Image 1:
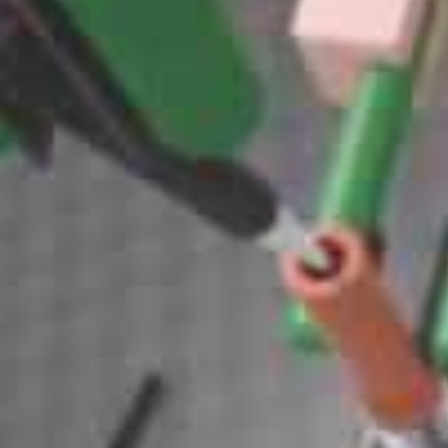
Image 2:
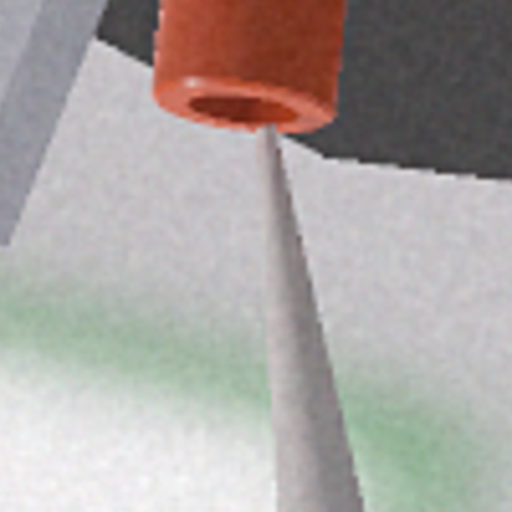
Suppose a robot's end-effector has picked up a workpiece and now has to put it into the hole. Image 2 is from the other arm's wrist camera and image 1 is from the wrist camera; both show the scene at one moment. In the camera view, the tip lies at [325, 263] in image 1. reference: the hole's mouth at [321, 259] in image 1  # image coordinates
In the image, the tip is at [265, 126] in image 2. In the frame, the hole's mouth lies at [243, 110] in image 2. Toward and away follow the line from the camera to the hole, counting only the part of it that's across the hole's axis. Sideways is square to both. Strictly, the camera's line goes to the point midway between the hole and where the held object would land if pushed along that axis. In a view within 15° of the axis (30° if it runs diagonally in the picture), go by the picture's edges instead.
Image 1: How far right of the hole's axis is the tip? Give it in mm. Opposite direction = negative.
0.2
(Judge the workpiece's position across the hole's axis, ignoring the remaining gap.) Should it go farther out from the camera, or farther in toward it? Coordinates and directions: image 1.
Farther out from the camera, 1.8 mm.
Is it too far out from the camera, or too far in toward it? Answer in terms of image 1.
Too far in toward the camera, 1.8 mm.
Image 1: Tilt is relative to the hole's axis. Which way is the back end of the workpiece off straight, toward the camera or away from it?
Toward the camera, by 17.8°.
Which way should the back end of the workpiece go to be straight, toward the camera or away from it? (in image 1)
Away from the camera, by 17.8°.
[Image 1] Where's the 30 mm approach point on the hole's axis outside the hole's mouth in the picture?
[254, 149]
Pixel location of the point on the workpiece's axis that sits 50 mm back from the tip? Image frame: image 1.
[215, 184]
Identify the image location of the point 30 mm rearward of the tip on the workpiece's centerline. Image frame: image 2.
[317, 486]
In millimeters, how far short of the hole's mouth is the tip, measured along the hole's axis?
1.0 mm
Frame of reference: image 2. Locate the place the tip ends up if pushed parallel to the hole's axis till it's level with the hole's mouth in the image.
[266, 114]
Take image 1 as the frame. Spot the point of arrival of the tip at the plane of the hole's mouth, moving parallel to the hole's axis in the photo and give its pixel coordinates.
[327, 266]
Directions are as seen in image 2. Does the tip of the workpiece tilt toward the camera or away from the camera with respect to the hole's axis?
toward
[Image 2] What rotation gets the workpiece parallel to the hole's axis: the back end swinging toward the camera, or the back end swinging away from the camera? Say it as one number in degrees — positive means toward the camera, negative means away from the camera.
14.2
